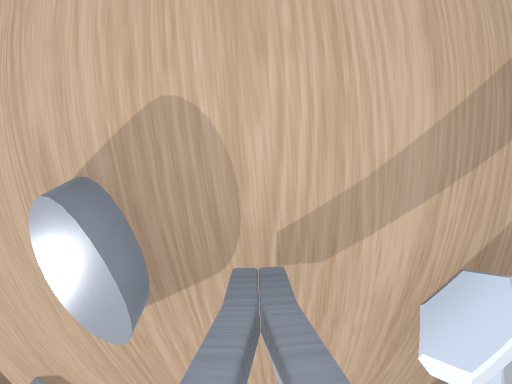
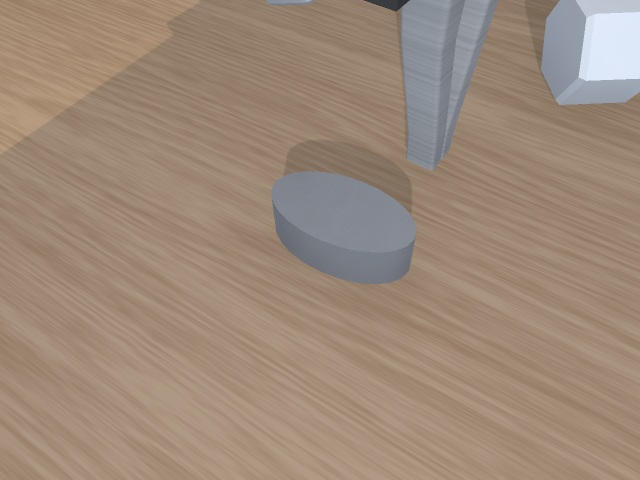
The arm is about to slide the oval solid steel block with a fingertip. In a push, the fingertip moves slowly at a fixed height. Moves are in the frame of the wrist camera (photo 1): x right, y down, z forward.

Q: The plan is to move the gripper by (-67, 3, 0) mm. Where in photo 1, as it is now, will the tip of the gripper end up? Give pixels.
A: (107, 280)

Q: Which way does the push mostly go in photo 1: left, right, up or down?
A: left

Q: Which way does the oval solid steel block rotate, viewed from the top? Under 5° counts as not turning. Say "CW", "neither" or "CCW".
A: CW

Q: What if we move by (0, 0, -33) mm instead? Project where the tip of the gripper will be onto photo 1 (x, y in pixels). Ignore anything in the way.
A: (260, 327)
